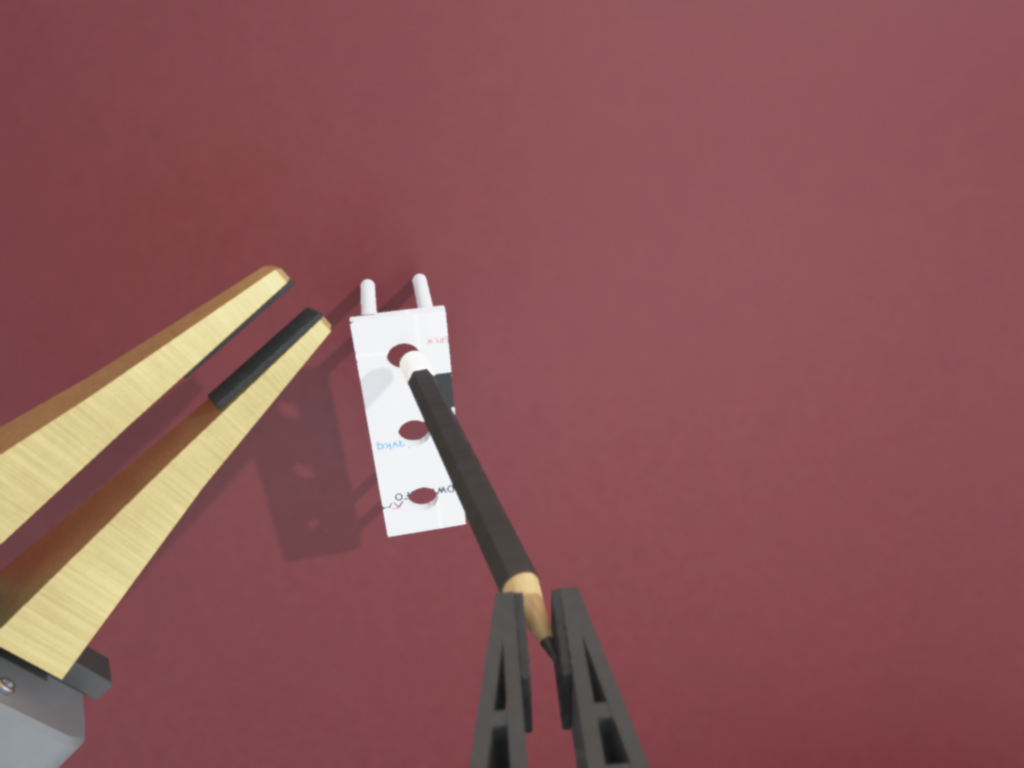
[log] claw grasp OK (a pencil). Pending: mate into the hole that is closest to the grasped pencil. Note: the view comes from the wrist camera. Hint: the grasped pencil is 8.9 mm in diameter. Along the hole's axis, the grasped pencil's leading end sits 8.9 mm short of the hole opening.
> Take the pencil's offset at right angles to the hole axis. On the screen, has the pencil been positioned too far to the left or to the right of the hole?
It has been positioned too far to the right.
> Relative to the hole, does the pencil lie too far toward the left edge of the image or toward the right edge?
It lies too far toward the right edge.
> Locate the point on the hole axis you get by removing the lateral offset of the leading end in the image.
(405, 371)
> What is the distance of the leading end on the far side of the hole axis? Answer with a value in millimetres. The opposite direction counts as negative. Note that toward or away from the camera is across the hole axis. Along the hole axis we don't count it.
-3
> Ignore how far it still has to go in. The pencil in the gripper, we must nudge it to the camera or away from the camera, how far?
Away from the camera, 3 mm.
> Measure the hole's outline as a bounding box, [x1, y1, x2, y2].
[386, 343, 421, 373]
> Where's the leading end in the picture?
(412, 362)
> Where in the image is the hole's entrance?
(404, 358)
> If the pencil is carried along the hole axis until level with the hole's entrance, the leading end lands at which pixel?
(410, 349)
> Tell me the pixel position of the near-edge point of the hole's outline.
(401, 343)
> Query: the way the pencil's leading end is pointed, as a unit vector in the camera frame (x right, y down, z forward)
[-0.34, -0.49, 0.80]
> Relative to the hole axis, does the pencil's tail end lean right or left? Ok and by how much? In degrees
8° right
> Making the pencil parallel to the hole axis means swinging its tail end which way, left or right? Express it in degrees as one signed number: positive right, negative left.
-8
